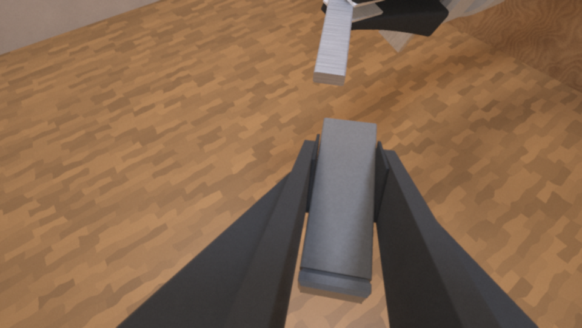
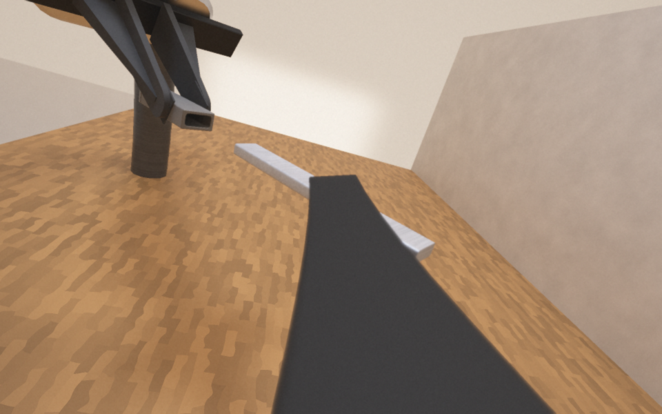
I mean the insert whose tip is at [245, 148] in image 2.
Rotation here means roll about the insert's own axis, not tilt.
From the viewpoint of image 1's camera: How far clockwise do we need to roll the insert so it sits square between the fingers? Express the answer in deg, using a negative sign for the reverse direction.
+19
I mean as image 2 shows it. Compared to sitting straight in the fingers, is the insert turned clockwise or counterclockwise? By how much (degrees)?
Clockwise, 19°
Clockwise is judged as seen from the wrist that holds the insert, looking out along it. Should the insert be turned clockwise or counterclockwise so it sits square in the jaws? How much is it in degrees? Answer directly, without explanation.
Counterclockwise, 19°
